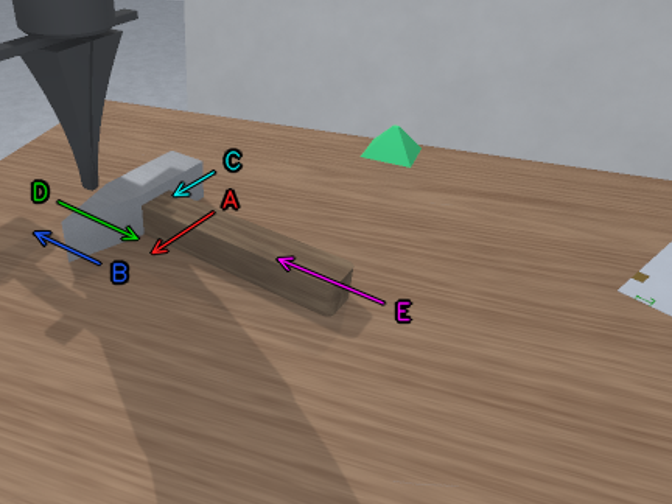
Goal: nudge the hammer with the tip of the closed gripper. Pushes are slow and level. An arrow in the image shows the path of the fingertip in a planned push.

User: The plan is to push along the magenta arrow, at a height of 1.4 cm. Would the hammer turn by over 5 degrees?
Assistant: No

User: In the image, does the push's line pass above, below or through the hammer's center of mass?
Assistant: Through it

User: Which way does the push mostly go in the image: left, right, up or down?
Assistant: left

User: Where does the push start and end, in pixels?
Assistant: From (383, 303) to (279, 259)
